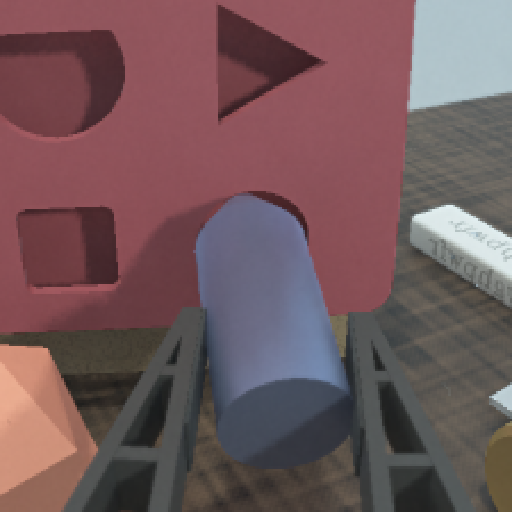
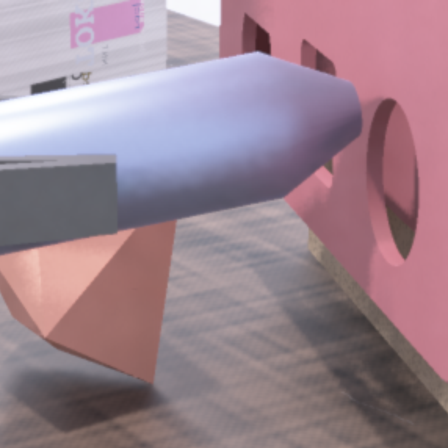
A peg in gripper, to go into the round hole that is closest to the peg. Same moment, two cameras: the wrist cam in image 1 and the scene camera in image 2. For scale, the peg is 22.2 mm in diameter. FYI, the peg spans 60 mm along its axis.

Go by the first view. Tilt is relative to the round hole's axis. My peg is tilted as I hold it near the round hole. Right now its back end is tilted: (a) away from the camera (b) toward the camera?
a
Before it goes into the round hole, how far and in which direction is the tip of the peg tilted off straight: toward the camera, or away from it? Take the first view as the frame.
8° toward the camera
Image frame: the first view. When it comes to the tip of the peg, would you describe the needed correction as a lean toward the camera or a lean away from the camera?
Away
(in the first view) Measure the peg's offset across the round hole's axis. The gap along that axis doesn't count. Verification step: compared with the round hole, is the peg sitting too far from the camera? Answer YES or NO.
NO
